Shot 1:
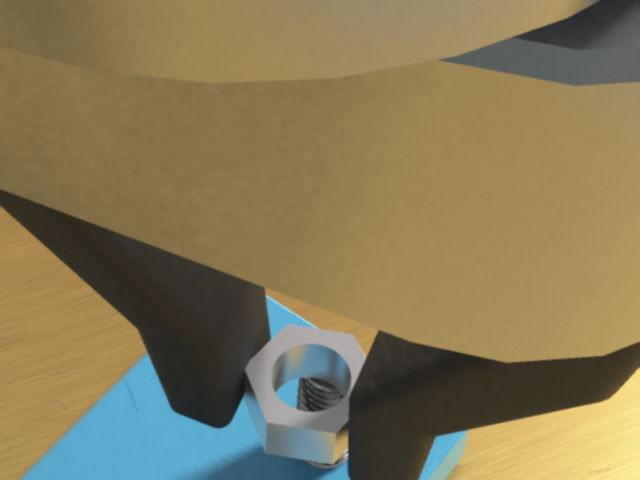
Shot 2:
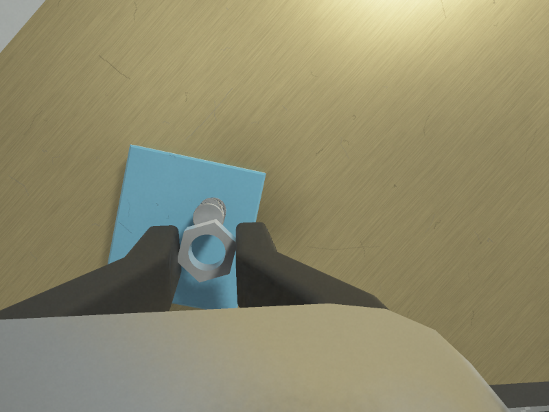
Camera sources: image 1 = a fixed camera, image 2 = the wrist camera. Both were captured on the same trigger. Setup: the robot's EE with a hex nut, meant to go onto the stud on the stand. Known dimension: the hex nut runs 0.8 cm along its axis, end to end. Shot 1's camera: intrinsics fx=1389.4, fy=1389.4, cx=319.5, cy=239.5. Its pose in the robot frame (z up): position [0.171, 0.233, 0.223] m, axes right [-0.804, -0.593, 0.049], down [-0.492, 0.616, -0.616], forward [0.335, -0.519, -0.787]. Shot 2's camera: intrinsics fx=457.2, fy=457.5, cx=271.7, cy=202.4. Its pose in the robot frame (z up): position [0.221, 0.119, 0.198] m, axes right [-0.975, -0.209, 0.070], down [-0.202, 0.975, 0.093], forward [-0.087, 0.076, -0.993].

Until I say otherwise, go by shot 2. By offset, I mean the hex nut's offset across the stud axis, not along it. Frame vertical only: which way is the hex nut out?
Toward the bottom
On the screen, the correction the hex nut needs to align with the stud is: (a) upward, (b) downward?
(a) upward
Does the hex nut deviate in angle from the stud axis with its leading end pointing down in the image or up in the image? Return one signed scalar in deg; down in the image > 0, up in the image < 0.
0
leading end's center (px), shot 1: [308, 410]
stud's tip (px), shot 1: [333, 361]
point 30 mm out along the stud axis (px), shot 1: [347, 232]
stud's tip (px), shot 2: [208, 218]
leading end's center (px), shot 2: [209, 247]
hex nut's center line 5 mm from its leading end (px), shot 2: [207, 250]
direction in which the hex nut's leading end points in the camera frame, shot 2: [-0.07, -0.09, 0.99]
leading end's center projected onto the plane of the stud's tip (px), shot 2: [209, 247]
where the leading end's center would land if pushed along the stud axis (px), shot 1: [308, 410]
